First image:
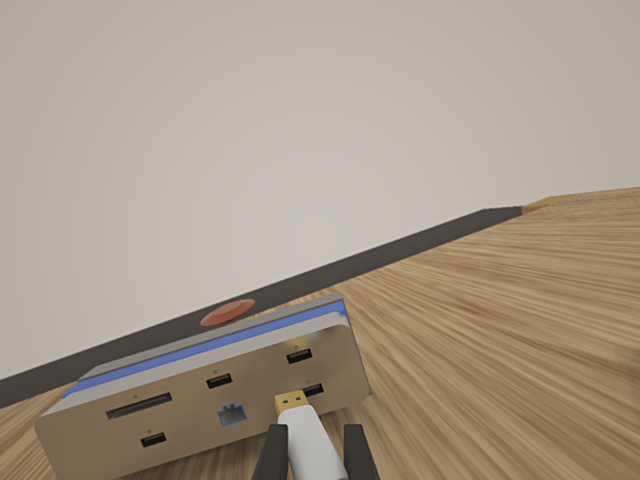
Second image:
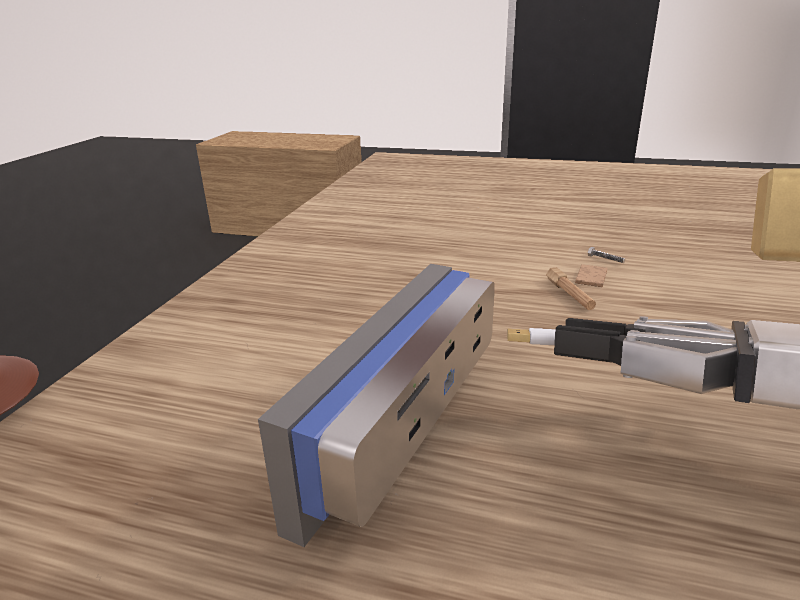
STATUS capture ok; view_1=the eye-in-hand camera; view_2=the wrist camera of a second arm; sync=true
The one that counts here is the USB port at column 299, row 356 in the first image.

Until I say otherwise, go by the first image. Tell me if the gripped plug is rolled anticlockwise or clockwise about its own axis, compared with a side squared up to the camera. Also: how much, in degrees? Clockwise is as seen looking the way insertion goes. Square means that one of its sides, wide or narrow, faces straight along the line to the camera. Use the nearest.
Clockwise, 19.9°
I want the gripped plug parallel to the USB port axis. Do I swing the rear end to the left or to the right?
Left
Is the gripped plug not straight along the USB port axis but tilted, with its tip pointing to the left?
Yes
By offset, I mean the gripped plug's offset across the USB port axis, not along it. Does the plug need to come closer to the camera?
Yes.
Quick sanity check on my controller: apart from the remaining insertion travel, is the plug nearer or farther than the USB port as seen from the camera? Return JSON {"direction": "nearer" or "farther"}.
{"direction": "farther"}
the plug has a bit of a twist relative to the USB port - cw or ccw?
cw
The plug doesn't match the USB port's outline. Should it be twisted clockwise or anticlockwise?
anticlockwise
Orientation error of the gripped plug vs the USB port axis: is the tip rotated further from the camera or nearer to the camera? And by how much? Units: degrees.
Further, 6.8°
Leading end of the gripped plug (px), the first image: (288, 397)
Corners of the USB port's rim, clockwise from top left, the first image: (285, 355), (309, 347), (313, 357), (288, 364)
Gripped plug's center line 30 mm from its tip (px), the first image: (311, 452)
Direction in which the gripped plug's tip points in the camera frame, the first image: [-0.34, -0.01, 0.94]
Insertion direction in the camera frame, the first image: [-0.03, -0.10, 0.99]
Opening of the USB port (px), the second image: (478, 314)
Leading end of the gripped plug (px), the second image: (507, 334)
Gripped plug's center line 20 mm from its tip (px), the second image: (544, 336)
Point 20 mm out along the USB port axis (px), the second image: (512, 321)
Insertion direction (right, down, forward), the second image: [-0.89, -0.19, 0.41]
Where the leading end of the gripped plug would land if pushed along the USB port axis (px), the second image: (474, 327)
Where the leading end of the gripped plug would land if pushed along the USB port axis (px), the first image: (291, 369)
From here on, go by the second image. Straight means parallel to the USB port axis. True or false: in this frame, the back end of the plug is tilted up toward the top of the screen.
True
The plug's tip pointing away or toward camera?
toward
